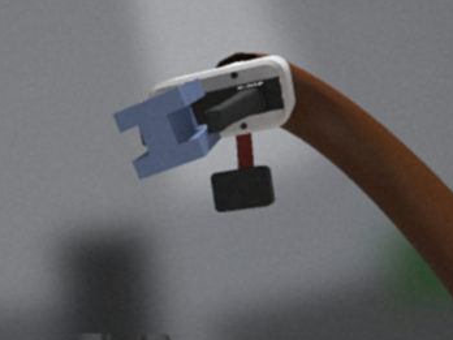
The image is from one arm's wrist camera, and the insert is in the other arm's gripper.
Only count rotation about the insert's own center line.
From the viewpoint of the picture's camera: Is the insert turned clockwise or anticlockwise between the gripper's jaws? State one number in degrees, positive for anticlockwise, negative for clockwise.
10
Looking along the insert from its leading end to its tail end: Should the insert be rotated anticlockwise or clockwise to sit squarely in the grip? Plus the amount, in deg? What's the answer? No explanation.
10 deg clockwise
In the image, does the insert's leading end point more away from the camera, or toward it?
Toward
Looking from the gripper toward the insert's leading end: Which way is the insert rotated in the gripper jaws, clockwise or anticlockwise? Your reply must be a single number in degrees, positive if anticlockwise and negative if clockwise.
-10
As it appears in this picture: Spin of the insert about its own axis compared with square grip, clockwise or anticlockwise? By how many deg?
10 deg anticlockwise
